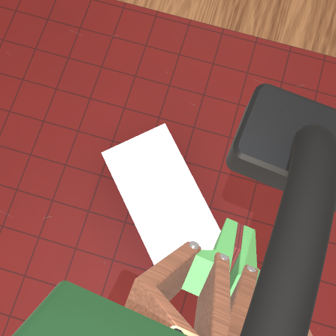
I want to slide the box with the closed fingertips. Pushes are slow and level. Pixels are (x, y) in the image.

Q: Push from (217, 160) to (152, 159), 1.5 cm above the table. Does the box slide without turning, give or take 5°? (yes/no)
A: no
